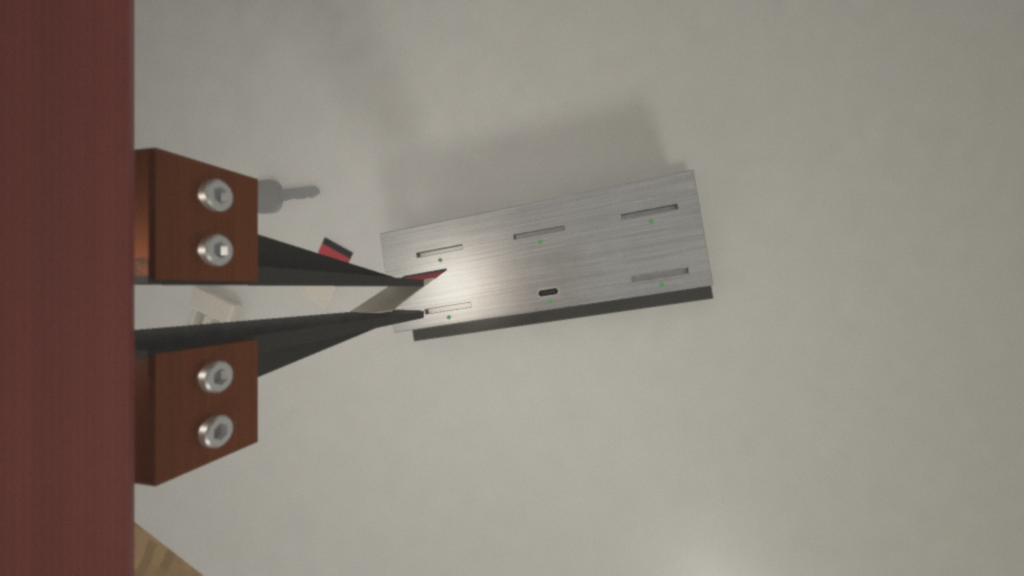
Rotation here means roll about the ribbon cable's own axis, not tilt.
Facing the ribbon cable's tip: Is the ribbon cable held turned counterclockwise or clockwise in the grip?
clockwise
